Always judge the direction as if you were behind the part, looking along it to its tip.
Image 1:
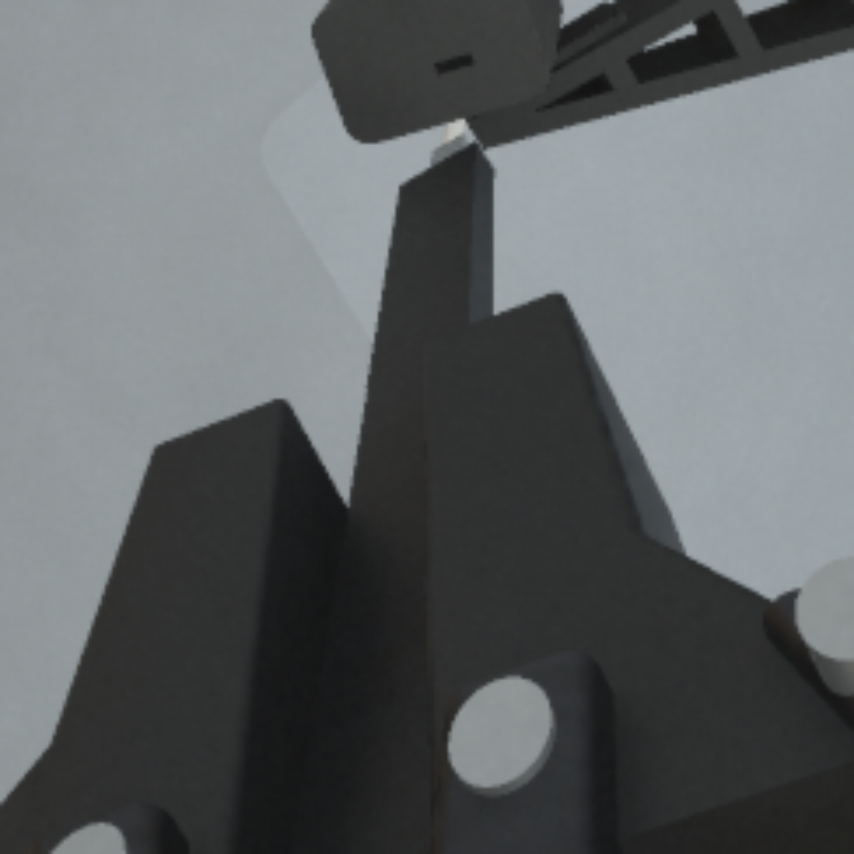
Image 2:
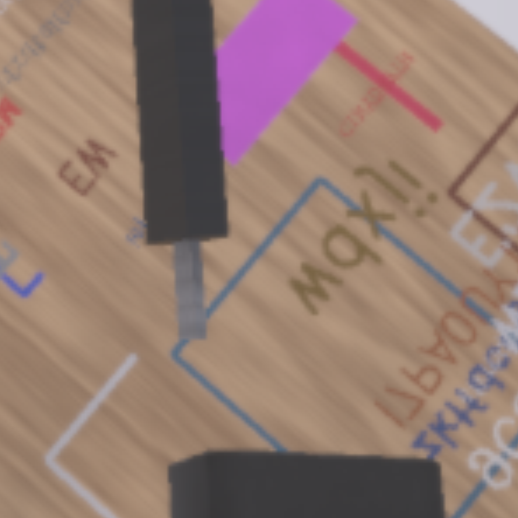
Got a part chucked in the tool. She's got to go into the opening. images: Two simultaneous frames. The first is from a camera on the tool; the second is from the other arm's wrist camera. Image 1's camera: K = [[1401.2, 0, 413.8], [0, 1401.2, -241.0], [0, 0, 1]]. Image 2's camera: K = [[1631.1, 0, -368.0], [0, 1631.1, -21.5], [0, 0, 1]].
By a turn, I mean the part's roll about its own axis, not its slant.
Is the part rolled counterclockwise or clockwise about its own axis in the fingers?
counterclockwise

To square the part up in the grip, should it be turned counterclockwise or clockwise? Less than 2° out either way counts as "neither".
clockwise
